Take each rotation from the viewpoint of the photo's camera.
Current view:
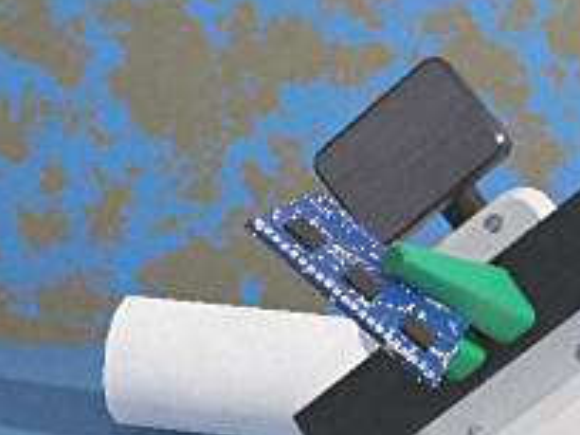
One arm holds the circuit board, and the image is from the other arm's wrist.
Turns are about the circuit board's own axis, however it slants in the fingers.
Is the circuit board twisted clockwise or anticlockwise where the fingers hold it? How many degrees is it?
Anticlockwise, 10 degrees
